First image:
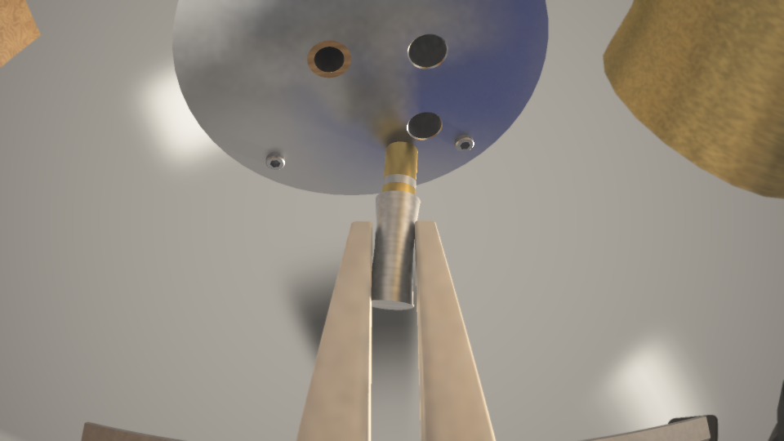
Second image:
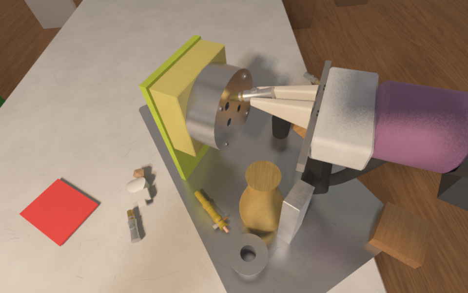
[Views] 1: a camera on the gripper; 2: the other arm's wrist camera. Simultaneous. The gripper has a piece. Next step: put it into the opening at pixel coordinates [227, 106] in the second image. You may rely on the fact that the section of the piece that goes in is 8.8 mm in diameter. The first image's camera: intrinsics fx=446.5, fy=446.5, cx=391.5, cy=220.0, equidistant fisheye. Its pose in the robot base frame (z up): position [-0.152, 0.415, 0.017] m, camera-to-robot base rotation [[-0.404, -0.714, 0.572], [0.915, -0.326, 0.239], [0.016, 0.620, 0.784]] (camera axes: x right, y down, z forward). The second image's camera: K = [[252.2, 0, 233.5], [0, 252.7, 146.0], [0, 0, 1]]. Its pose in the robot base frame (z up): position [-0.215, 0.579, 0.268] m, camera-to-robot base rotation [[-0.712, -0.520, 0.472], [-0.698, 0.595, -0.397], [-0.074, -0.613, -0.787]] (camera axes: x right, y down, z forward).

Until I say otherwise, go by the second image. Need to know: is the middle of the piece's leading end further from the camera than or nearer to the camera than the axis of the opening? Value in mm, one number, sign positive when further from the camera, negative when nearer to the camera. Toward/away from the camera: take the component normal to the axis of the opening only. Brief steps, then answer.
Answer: The second image: tip at (231, 97), opening at (227, 106)
The first image: tip at (402, 149), opening at (424, 126)
Let g be the gap along the axis, d the offset away from the second image's camera, and s the offset downward in the second image
s ≈ -9.1 mm
In the second image it looks 1.2 mm out along the axis: 0.92 g + 0.4 d + 0.01 s = 1.2
In the first image it looks 4.6 mm out along the axis: 0.65 g - 0.66 d - 0.38 s = 4.6
Solving: g = 1.5 mm, d = -0.2 mm
=> -0.2
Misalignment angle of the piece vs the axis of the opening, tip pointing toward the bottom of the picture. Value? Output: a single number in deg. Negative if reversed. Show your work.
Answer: Tip at (231, 97)
30 mm back along its center line: (259, 94)
If it were straight, that would be at (258, 105)
The difference has a component of 10.8 px toward the top of the picture
At about 1.08 px/mm, that's 10.8 / 1.08 = 10.0 mm
Its tail end leans asin(10.0 / 30) = 19° that way, so its tip points toward the bottom of the picture
=> +19
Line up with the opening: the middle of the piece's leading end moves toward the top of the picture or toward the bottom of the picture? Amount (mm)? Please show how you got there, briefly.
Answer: Tip at (231, 97), opening at (227, 106)
Gap along the axis ≈ 1.5 mm
Pushed straight in, it lands at (229, 97)
Its miss has a component of 9.3 px toward the top of the picture
Scale that way ≈ 1.02 px/mm
Offset = 9.3 / 1.02 = 9.1 mm
=> down, 9.1 mm
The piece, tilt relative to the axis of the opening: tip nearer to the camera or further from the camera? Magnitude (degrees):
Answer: further, 5°
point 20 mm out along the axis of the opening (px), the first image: (438, 179)
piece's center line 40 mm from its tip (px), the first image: (390, 293)
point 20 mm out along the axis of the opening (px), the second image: (245, 111)
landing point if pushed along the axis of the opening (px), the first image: (401, 146)
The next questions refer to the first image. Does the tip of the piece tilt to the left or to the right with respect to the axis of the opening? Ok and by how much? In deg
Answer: right, 14°
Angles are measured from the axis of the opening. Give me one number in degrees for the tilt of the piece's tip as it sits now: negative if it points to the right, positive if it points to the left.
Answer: -14°
